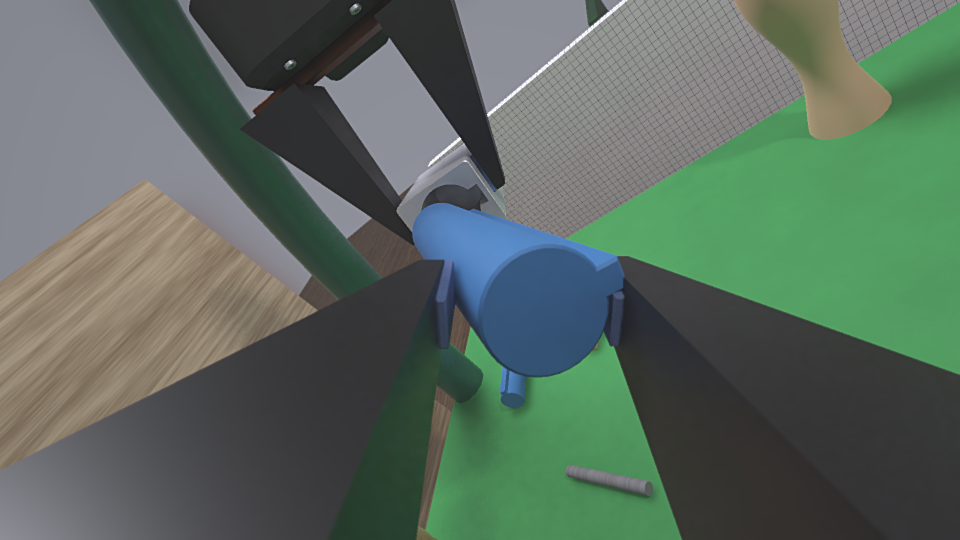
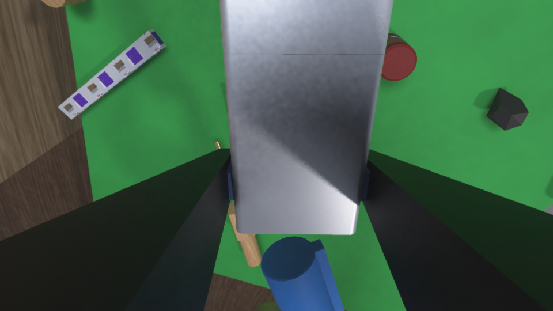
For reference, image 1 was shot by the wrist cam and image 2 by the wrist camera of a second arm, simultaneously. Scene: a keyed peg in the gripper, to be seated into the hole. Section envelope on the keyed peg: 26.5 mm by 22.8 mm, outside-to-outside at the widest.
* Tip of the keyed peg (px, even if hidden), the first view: [441, 232]
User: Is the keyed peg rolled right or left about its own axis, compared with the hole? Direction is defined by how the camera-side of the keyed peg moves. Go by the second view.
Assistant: Right
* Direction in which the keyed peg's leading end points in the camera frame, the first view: [-0.22, -0.19, 0.96]
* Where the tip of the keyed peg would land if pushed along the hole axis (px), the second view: [288, 206]
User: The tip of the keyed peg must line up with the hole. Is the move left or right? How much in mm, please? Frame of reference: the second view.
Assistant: 1.9 mm right
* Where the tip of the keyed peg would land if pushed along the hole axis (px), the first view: [446, 215]
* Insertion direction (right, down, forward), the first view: [0.02, -0.37, 0.93]
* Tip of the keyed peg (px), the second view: [287, 256]
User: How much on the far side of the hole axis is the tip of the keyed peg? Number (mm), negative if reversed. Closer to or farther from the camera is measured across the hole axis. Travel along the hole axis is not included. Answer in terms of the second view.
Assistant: -0.8
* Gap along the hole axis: 24.4 mm
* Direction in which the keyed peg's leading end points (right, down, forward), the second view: [-0.30, -0.86, -0.41]
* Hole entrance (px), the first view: [451, 214]
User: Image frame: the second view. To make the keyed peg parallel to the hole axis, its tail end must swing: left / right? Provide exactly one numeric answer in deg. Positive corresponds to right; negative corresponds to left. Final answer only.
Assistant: -18
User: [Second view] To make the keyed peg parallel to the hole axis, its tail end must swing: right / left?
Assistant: Left
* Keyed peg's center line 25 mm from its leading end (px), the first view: [452, 240]
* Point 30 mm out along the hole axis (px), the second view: [291, 264]
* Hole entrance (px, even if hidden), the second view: [293, 205]
